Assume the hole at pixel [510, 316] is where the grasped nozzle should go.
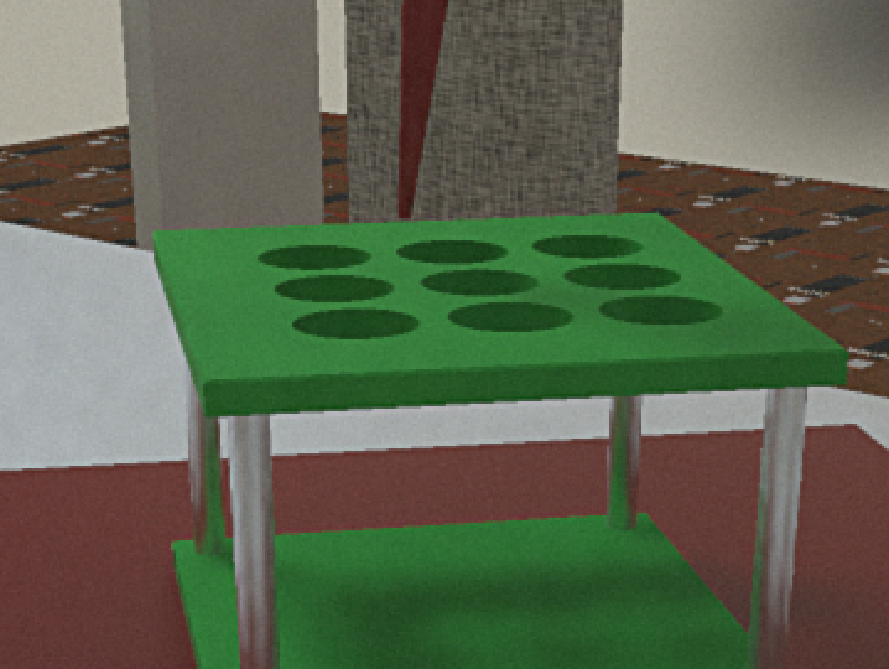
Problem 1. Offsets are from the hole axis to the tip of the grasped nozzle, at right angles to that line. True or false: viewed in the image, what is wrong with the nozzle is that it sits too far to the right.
False
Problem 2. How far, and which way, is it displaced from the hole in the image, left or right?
13.8 mm left
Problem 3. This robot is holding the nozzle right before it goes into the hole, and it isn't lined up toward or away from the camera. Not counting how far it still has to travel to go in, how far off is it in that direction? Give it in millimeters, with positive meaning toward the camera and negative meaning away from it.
-26.3 mm
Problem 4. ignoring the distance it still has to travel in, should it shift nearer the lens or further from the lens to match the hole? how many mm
nearer the lens, 26.3 mm
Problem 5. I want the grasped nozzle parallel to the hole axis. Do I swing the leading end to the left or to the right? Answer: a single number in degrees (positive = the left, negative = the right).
-6
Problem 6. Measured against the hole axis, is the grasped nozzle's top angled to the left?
no
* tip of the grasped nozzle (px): (404, 217)
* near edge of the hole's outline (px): (511, 332)
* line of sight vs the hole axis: 77 deg
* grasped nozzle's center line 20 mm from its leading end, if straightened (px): (402, 58)
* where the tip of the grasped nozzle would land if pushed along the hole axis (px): (404, 270)
